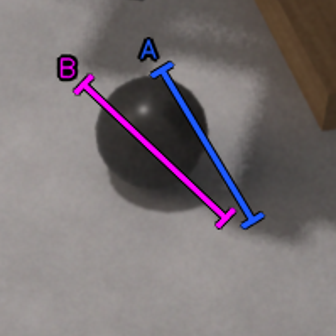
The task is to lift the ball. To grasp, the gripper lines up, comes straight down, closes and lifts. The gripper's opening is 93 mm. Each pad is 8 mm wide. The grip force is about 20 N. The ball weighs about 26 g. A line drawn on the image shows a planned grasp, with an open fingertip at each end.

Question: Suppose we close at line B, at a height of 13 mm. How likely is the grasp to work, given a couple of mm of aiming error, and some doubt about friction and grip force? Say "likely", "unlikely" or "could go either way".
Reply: likely
